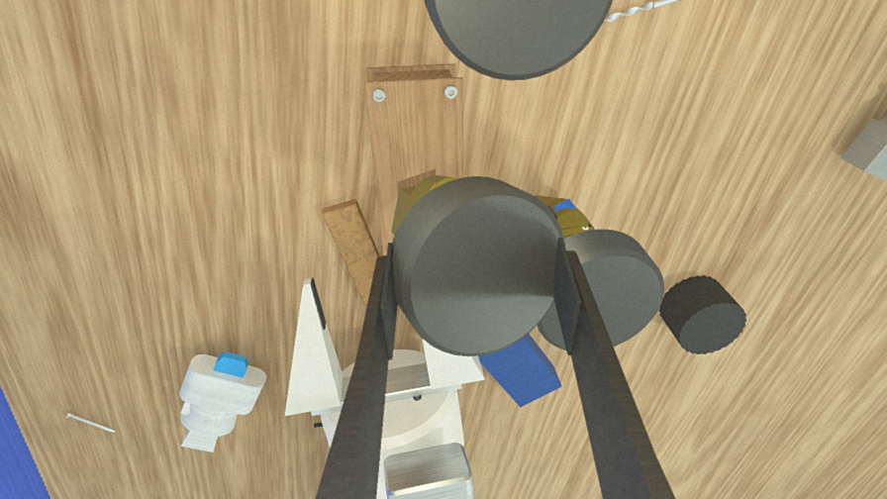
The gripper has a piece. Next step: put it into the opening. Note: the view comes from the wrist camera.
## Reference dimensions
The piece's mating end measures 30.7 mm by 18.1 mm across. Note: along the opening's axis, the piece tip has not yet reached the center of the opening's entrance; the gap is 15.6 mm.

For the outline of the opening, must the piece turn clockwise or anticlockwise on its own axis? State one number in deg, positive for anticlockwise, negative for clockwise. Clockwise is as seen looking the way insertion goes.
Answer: 17
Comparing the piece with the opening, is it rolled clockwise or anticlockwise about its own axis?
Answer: Clockwise
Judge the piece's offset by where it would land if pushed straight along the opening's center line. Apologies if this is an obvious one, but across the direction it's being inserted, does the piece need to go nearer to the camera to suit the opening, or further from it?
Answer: further
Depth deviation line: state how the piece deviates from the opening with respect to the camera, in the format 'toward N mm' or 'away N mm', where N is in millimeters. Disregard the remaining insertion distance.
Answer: toward 4 mm
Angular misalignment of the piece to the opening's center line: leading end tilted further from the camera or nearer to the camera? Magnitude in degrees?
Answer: 12° further
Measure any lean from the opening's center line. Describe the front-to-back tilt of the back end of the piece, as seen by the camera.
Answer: Leaning toward the camera
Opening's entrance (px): (417, 199)
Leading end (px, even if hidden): (409, 209)
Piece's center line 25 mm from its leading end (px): (427, 224)
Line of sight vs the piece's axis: 23°
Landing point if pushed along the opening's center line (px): (408, 193)
